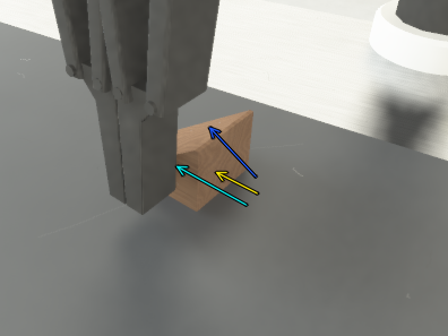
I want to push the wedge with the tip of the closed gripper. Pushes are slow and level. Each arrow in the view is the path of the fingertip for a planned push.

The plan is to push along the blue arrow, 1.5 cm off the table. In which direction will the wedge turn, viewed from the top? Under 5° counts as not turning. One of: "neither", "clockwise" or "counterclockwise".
counterclockwise
